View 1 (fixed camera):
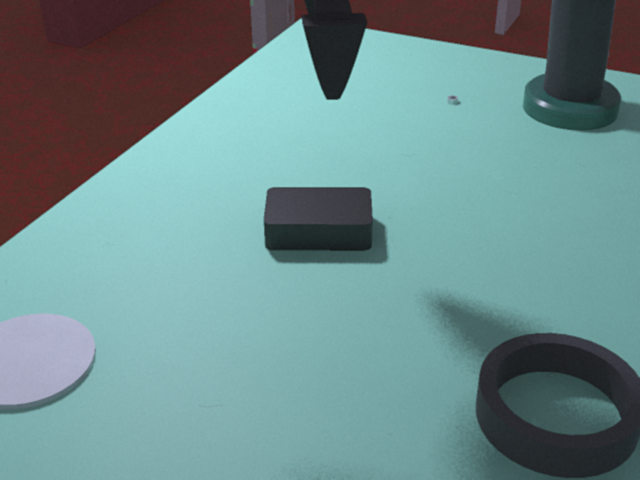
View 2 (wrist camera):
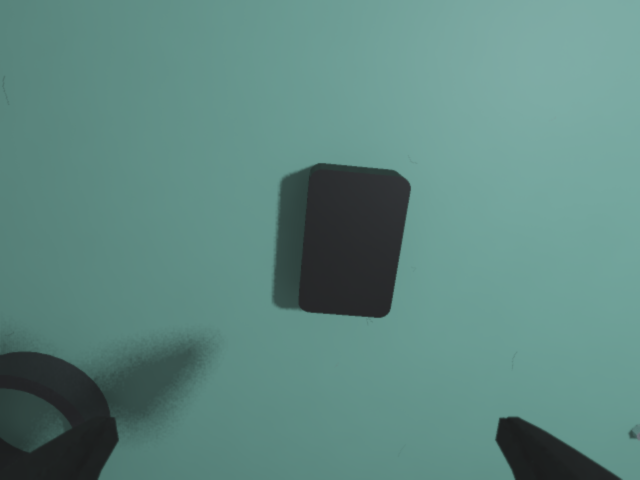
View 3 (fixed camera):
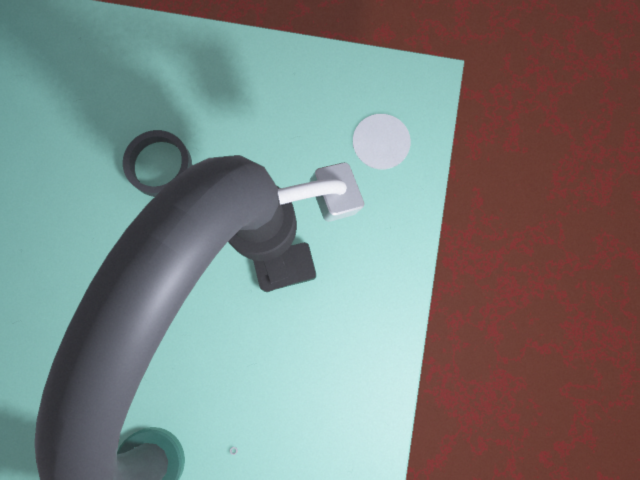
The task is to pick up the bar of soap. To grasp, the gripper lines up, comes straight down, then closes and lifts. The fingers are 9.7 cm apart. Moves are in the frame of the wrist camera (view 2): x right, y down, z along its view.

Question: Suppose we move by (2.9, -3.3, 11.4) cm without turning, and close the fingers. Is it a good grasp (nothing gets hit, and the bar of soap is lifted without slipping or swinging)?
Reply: No.

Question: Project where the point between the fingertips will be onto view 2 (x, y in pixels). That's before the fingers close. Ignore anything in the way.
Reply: (368, 268)

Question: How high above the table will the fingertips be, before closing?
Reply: 3.0 cm

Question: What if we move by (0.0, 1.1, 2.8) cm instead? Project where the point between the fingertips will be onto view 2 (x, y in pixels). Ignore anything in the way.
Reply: (311, 422)
